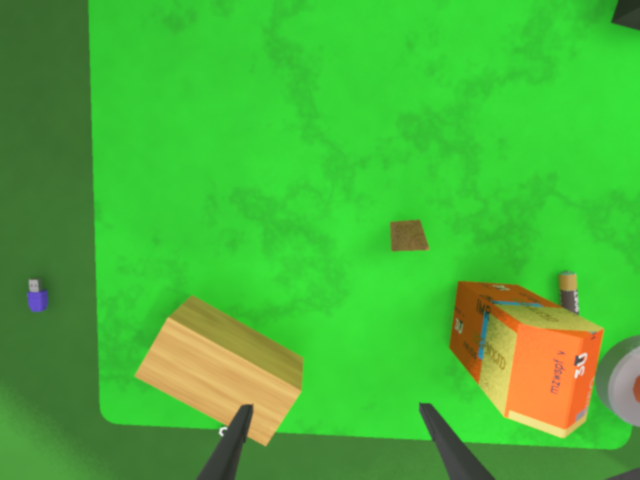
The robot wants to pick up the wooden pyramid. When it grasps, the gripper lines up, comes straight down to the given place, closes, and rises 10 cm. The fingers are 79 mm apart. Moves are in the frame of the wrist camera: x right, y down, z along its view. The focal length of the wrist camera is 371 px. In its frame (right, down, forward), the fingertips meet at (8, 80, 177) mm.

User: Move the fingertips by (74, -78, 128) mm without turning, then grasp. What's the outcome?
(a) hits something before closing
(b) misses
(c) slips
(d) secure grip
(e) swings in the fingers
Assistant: d
